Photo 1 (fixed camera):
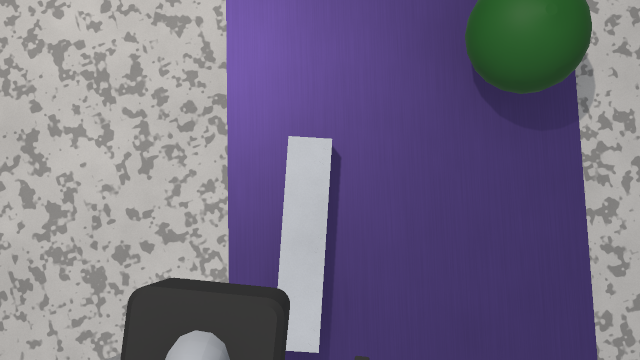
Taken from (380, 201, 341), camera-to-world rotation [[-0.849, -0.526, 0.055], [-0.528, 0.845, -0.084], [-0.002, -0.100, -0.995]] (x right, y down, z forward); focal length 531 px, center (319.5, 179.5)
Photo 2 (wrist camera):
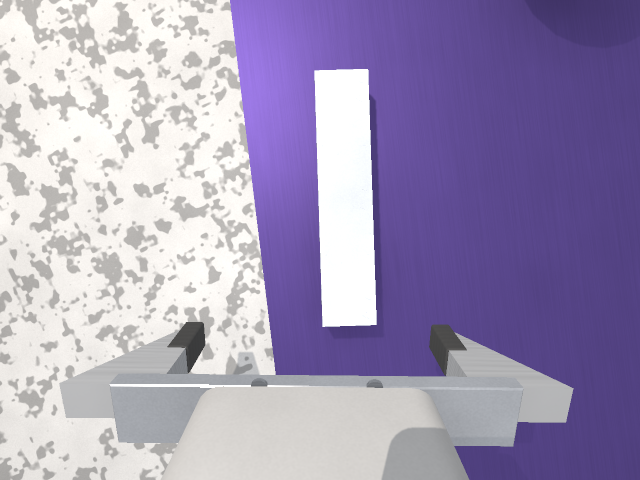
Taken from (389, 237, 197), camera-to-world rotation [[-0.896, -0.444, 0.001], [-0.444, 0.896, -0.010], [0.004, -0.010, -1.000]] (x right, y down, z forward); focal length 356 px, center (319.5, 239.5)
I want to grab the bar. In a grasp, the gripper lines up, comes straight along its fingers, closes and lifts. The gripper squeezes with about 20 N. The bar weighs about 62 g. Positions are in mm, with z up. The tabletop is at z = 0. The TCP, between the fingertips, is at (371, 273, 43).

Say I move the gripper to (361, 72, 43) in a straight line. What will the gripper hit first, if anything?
The ball
